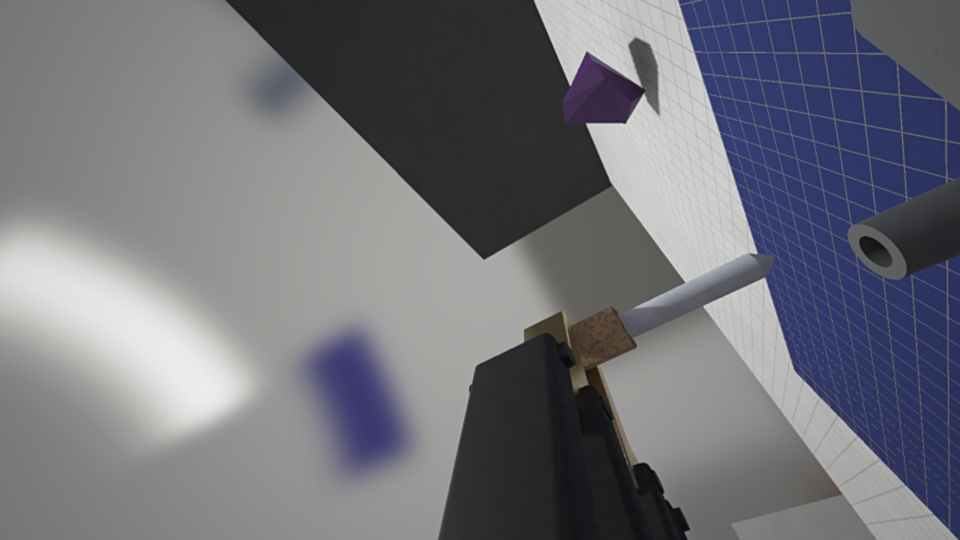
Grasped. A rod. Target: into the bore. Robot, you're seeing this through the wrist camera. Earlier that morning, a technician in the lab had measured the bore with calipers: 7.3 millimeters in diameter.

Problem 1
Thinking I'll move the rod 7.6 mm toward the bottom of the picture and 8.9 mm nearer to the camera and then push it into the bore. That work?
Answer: Yes. It's already straight, so go ahead.

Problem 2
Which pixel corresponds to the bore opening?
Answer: [875, 251]

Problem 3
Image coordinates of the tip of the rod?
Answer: [773, 257]

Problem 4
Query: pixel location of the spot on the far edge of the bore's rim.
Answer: [865, 255]

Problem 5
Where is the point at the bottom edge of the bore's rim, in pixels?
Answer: [888, 267]

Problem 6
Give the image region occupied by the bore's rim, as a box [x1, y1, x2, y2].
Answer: [859, 236, 892, 267]

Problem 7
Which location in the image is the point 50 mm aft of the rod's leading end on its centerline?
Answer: [585, 345]

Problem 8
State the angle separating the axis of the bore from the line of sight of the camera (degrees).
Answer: 64.6°

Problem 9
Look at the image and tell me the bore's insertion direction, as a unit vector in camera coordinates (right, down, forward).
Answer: [0.83, -0.47, -0.29]

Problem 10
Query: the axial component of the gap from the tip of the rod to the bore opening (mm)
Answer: 12.2 mm

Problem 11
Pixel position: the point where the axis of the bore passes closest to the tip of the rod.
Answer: [809, 279]

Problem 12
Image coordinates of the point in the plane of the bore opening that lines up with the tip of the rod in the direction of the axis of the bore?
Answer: [829, 231]
